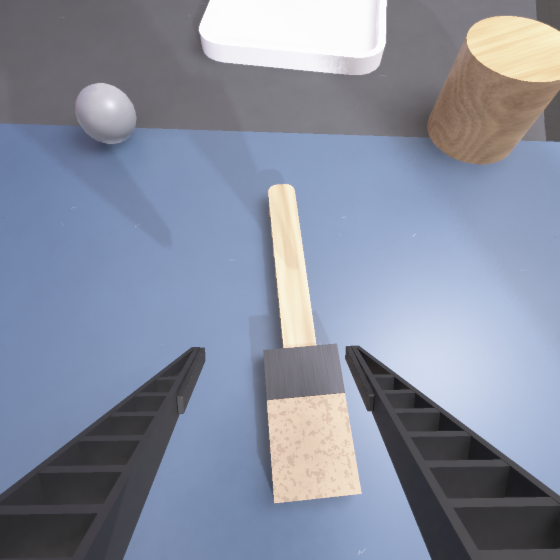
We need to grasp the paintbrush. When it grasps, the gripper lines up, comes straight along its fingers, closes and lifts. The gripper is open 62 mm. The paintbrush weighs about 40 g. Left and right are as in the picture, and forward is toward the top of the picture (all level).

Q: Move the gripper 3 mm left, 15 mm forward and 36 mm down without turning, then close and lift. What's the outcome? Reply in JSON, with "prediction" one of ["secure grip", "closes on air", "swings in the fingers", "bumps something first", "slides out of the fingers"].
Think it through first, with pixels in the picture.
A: Open fingertips: [214, 343] and [326, 342]
Their height above the table: 10 mm
Way in: a finger hits the paintbrush at [331, 352].
Answer: {"prediction": "bumps something first"}

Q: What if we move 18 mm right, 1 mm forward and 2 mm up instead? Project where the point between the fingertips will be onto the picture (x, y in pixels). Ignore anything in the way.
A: [317, 349]

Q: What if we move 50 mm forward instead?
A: [276, 255]

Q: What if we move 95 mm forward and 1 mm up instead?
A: [276, 183]

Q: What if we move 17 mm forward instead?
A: [275, 316]
